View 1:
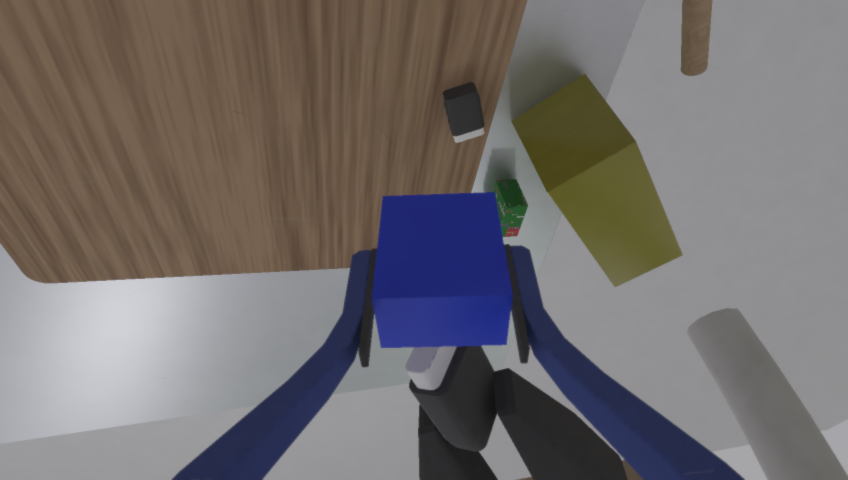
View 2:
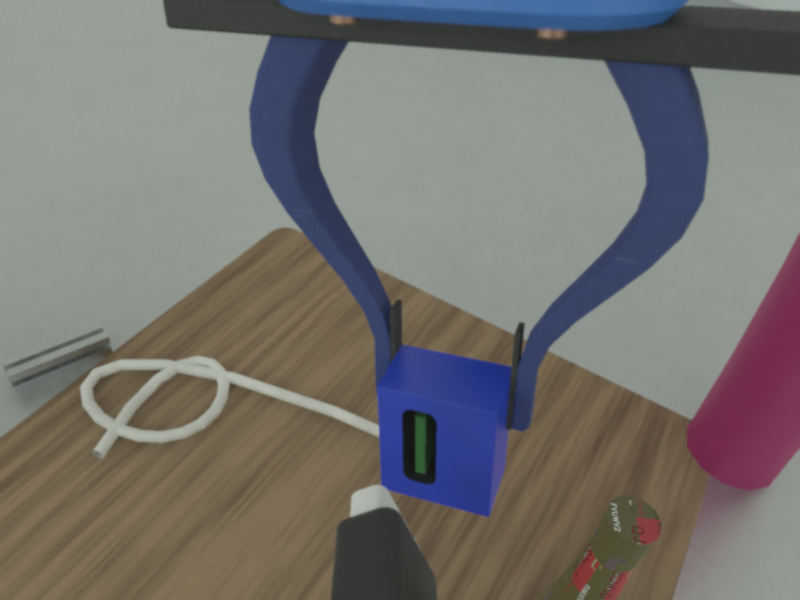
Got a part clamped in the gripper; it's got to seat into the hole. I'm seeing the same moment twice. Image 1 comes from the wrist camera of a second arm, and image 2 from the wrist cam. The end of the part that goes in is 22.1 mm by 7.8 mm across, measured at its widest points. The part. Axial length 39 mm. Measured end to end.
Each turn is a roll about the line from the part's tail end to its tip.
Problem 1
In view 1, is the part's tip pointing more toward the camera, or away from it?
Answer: toward
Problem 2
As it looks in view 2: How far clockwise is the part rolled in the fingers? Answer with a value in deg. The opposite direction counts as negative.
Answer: -23
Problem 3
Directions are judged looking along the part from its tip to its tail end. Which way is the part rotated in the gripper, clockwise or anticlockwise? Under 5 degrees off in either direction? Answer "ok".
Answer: clockwise
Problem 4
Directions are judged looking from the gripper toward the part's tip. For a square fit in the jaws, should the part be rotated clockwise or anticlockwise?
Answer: clockwise
